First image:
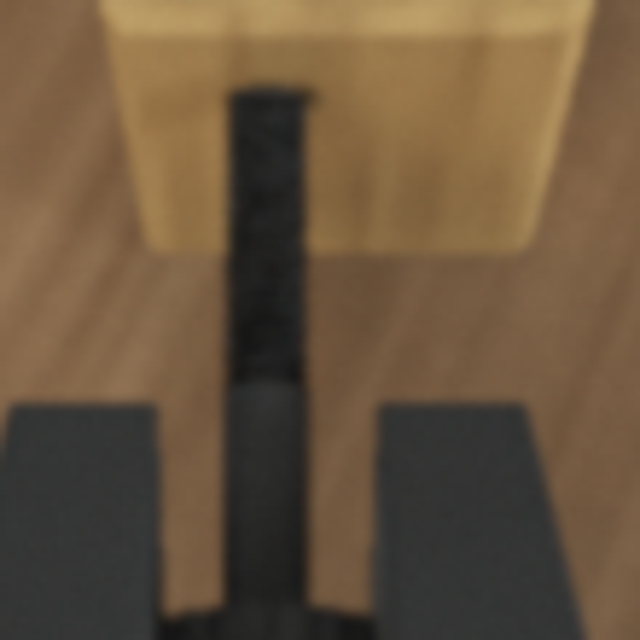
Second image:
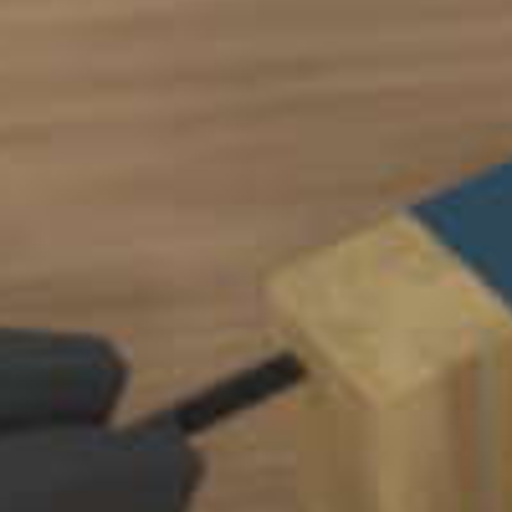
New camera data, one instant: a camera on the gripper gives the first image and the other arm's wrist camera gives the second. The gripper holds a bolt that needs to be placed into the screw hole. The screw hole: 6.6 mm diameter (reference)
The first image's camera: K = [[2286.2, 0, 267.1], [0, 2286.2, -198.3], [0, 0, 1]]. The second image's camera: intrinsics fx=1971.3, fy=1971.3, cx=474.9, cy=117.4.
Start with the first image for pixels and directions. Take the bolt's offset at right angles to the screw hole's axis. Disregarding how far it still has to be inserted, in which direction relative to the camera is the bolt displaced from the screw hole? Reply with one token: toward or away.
toward
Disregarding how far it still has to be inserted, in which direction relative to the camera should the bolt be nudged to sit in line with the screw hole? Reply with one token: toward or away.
away
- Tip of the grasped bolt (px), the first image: (266, 99)
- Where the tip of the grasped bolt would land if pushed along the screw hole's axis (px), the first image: (266, 76)
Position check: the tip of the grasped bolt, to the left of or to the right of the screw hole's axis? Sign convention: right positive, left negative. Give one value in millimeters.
-0.5
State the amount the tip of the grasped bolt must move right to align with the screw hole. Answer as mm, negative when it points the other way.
0.5
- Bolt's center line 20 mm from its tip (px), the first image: (266, 383)
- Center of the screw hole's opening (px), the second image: (309, 384)
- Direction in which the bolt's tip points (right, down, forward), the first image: [0.00, -0.87, 0.49]
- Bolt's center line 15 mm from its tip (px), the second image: (208, 407)
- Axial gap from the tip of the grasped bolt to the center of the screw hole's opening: 1.8 mm
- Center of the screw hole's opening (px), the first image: (273, 101)
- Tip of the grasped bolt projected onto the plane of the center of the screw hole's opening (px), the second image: (305, 360)
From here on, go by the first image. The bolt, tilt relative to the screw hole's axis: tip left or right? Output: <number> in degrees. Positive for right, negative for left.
0
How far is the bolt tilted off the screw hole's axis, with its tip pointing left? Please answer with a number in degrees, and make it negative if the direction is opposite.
0
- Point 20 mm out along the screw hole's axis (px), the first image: (273, 376)
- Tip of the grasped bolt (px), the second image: (295, 365)
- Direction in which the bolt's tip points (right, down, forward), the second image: [0.82, -0.36, 0.44]
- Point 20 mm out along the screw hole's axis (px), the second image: (194, 441)
